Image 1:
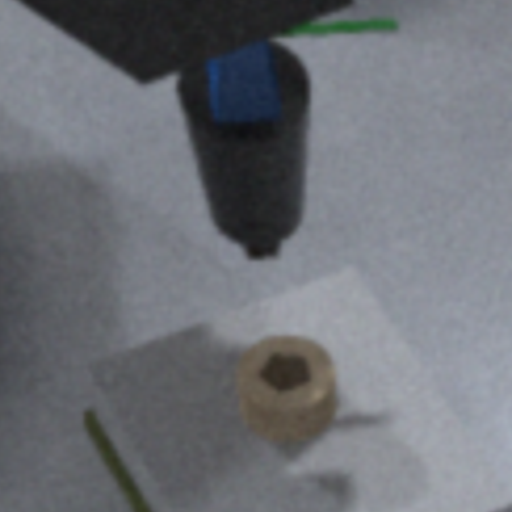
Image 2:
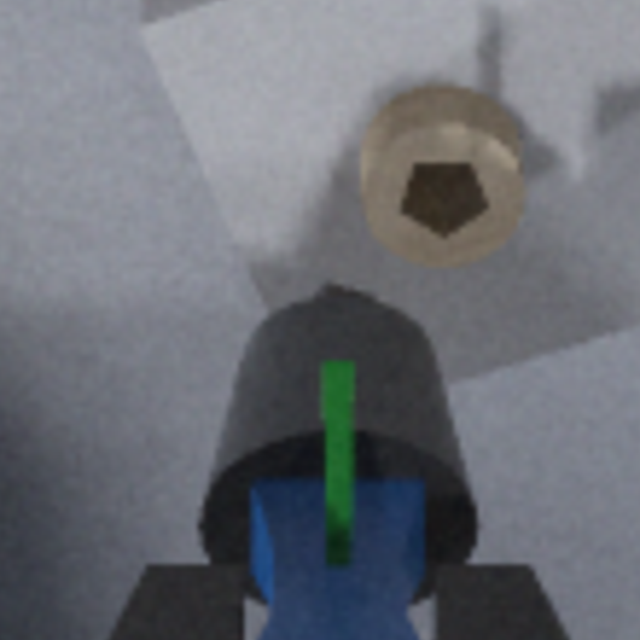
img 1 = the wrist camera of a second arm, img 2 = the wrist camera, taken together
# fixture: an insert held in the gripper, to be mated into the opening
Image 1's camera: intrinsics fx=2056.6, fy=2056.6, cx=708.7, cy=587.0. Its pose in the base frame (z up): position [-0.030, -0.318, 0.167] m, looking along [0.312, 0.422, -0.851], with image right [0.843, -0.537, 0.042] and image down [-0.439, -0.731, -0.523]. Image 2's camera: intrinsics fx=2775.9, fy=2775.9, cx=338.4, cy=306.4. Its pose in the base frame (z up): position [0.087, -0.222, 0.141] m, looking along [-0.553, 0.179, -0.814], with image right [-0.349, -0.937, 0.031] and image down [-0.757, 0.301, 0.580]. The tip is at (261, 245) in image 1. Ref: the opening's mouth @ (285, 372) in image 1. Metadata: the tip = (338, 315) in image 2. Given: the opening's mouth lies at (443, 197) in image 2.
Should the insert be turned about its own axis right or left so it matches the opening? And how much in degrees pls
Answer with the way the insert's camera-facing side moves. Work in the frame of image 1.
right, 20°

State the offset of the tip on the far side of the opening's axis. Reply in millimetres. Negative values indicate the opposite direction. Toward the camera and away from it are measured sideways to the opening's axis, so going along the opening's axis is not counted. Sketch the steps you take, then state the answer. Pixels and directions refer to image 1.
Image 1: tip at (261, 245), opening at (285, 372)
Image 2: tip at (338, 315), opening at (443, 197)
Let g be the gap along the axis, d the offset away from image 1's camera, and s the offset to the right in image 1
s ≈ -1.2 mm
In image 1 it looks 11.4 mm out along the axis: 0.64 g + 0.77 d = 11.4
In image 2 it looks -5.8 mm across the axis (right is positive): -0.99 d + 0.11 s = -5.8
Solving: g = 10.9 mm, d = 5.7 mm
Answer: 5.7

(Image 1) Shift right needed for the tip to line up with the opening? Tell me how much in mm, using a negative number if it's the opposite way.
1.2
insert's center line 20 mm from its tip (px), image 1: (242, 74)
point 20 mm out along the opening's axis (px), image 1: (273, 219)
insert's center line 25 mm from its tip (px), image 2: (338, 613)
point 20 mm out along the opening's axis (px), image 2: (457, 393)
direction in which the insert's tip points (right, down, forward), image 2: [0.00, -0.52, 0.85]
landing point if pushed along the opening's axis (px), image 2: (338, 213)
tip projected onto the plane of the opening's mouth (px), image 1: (268, 325)
